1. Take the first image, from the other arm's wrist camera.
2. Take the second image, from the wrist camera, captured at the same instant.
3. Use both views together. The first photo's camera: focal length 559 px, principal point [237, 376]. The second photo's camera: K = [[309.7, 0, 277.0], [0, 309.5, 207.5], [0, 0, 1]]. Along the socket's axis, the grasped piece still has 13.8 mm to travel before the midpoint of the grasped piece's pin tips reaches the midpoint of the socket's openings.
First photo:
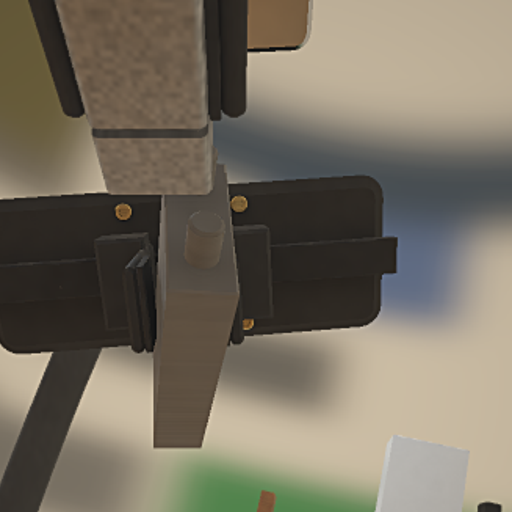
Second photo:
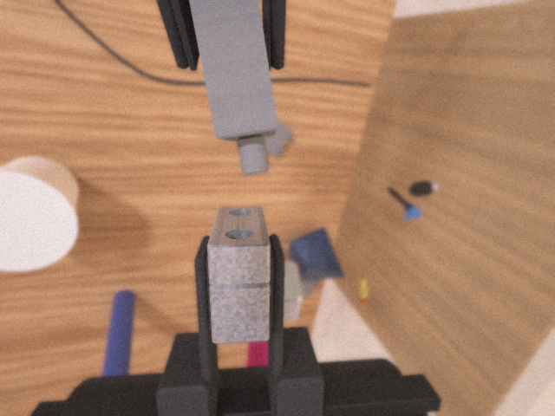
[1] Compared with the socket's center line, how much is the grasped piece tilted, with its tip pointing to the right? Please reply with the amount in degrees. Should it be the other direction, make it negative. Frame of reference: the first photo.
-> 10

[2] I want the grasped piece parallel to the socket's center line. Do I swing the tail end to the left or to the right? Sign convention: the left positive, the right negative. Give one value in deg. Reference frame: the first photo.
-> -10

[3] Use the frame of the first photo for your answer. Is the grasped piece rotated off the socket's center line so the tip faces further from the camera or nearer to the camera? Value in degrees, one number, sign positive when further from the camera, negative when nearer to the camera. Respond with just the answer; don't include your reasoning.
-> 4

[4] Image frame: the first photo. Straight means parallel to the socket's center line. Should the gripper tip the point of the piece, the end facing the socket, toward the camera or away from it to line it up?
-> Toward the camera

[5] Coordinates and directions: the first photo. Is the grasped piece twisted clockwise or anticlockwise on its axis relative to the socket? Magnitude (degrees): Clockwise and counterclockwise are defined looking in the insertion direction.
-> 4° clockwise

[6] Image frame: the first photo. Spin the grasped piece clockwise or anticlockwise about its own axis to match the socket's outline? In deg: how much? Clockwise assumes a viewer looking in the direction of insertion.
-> 4° anticlockwise
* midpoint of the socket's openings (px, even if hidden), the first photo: [166, 114]
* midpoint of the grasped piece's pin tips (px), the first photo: [204, 183]
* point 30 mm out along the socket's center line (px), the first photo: [184, 253]
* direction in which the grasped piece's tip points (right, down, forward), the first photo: [0.16, -0.53, -0.83]
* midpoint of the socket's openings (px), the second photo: [239, 222]
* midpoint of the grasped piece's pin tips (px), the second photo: [257, 170]
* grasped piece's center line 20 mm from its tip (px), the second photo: [243, 85]
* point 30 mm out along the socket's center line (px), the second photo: [237, 101]
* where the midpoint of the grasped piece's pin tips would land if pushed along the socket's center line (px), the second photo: [258, 223]
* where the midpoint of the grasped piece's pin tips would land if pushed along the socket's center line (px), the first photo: [199, 109]

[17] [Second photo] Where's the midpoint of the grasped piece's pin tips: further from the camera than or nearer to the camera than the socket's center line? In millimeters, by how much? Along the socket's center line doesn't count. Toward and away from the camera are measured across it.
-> 1.1 mm nearer

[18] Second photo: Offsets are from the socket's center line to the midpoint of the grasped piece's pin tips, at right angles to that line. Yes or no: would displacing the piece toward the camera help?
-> No
